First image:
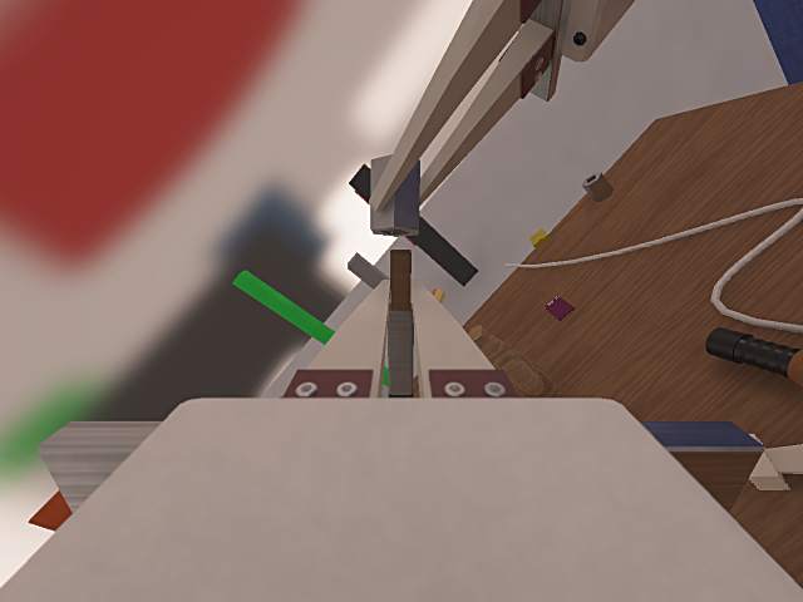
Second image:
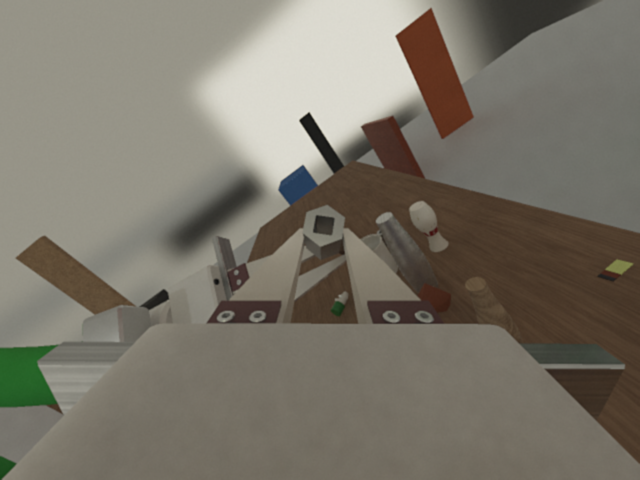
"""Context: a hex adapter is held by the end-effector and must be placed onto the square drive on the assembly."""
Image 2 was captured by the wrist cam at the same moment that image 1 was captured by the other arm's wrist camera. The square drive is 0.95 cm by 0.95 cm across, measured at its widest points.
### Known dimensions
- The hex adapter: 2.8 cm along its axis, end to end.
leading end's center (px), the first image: (395, 232)
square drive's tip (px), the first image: (400, 251)
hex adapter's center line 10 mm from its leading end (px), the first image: (395, 208)
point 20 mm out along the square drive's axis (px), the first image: (400, 206)
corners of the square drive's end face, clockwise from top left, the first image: (390, 249), (410, 249), (411, 253), (390, 253)
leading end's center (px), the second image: (323, 242)
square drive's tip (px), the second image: (340, 243)
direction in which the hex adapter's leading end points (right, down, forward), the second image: [0.02, 0.35, 0.94]
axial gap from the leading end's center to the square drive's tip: 9.9 mm
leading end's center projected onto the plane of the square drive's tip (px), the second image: (328, 245)
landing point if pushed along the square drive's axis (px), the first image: (395, 255)

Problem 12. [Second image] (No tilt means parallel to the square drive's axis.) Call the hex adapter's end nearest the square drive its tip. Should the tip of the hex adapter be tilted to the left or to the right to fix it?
The tip should be tilted to the right.

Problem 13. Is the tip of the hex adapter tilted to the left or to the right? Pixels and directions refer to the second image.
The tip is tilted to the left.

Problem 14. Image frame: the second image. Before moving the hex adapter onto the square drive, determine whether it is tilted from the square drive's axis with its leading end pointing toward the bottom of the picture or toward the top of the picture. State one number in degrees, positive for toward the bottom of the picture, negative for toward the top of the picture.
6

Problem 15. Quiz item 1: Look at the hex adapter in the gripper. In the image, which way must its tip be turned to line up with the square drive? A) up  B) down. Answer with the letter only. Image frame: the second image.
A

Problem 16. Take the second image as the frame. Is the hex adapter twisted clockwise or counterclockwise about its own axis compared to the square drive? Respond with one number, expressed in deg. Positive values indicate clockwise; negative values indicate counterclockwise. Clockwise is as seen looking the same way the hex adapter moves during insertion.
31

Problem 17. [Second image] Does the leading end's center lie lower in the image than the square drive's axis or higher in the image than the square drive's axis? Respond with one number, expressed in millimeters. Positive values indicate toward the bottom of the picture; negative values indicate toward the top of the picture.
0.8

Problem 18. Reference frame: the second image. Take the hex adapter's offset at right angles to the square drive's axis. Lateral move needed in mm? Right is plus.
8.1 mm
